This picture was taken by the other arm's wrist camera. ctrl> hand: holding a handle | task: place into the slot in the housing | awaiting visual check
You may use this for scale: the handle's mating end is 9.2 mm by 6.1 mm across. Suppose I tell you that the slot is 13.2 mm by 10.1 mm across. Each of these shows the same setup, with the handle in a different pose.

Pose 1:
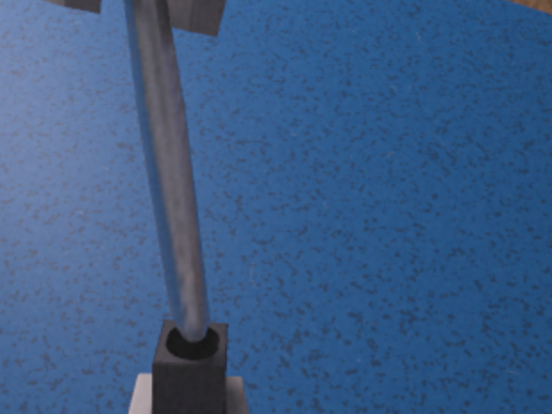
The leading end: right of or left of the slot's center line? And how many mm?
0.1 mm left

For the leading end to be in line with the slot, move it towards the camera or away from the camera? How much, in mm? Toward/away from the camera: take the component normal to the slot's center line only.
2.9 mm away

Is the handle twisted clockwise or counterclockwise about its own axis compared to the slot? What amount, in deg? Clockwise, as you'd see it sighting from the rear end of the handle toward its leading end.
28° counterclockwise

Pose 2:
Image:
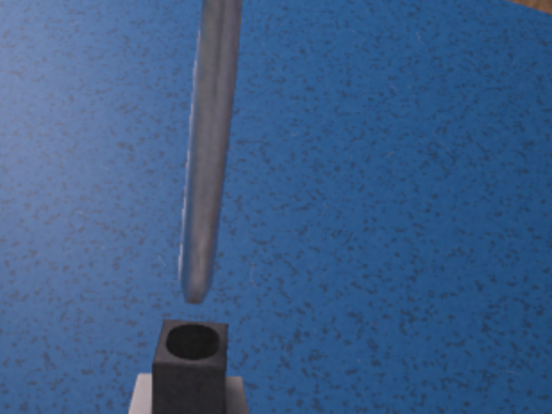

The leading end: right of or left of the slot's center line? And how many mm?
0.2 mm left

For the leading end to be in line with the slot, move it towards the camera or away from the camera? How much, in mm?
2.3 mm towards

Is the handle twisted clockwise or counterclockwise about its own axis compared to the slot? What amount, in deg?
8° counterclockwise

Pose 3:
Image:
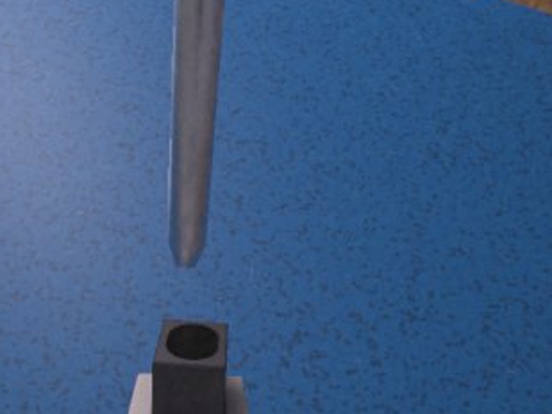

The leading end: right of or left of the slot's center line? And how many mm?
1.9 mm left

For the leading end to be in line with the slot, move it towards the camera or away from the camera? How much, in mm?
3.9 mm away

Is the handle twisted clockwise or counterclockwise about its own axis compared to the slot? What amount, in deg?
10° counterclockwise

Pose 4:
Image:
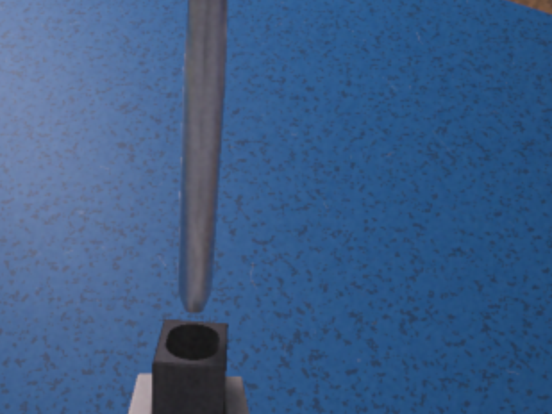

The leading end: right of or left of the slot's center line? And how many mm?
0.0 mm

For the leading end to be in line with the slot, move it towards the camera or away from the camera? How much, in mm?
0.0 mm

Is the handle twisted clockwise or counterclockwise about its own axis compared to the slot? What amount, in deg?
0°

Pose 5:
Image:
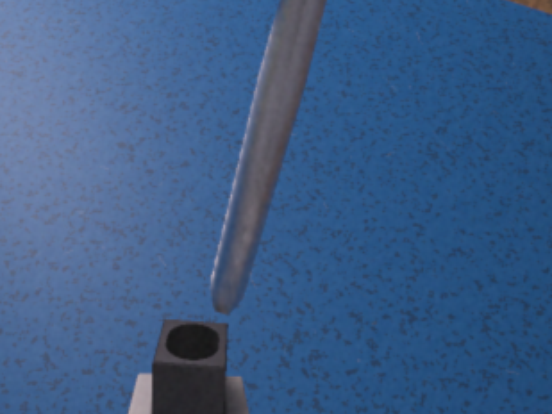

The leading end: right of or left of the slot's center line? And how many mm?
5.2 mm right

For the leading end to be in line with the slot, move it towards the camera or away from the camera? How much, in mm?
0.8 mm away

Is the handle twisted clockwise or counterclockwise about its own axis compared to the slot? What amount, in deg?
0°

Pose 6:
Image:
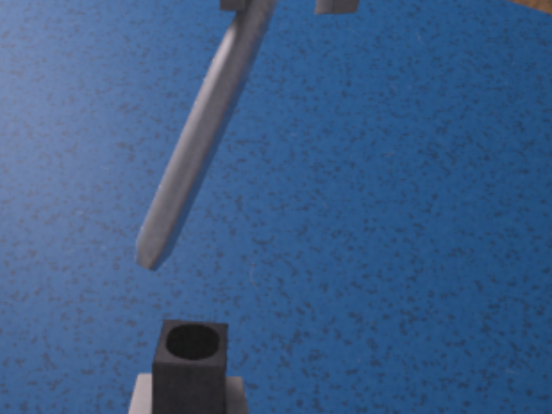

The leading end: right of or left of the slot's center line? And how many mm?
9.3 mm left

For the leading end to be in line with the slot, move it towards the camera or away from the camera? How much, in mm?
7.8 mm towards

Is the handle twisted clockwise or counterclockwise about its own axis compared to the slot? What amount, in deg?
17° clockwise
